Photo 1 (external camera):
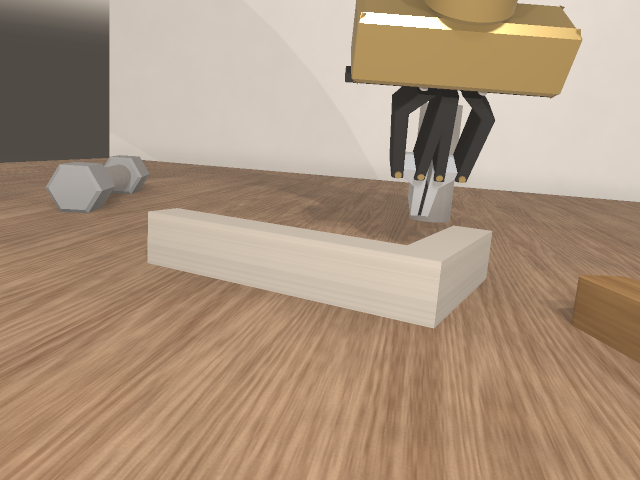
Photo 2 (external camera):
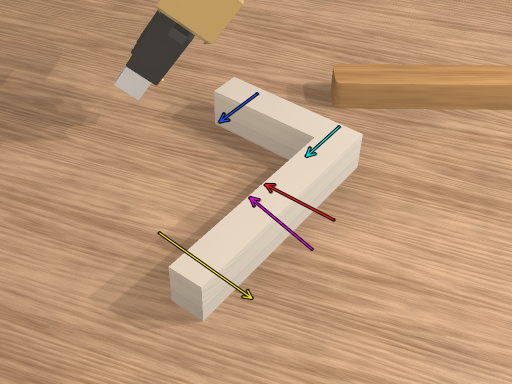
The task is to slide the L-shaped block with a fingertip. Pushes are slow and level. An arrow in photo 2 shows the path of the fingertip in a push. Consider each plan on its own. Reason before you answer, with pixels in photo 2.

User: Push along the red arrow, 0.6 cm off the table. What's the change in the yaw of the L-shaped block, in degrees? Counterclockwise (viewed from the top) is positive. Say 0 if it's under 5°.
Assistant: Center of mass: (273, 177)
Path: (333, 219) to (265, 184)
Looking along the push, its line passes 0.1 cm left of the center of mass.
That leaves almost no lever to turn it.
Answer: 0

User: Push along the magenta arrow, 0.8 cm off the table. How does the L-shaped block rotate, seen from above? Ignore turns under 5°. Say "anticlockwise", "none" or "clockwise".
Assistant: Center of mass: (273, 177)
Path: (312, 249) to (250, 197)
Looking along the push, its line passes 2.0 cm left of the center of mass.
Pushing on the left turns it clockwise.
Answer: clockwise
